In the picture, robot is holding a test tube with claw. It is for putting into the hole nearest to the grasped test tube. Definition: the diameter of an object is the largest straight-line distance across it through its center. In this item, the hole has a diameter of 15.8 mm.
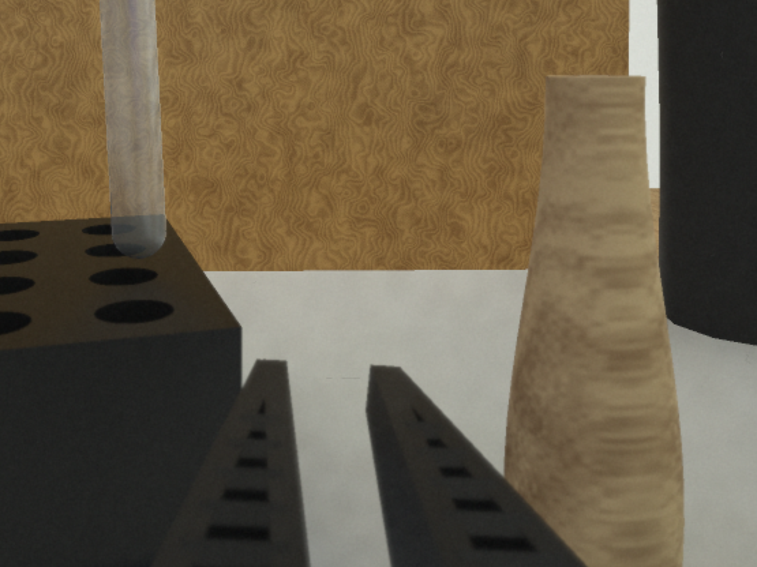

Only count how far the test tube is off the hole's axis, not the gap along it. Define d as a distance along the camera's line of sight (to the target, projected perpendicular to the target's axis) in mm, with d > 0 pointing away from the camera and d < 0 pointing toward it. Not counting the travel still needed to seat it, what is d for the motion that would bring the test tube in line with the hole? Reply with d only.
-4
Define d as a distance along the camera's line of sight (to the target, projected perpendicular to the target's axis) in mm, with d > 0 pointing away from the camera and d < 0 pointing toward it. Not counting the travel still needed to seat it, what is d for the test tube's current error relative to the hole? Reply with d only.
4
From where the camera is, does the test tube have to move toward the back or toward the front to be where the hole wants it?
front
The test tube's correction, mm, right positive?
-4 mm
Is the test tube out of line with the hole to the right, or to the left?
right
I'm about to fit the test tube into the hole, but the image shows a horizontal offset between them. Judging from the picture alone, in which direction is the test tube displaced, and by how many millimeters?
Right, 4 mm.
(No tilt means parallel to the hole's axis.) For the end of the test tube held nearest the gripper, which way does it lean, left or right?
left
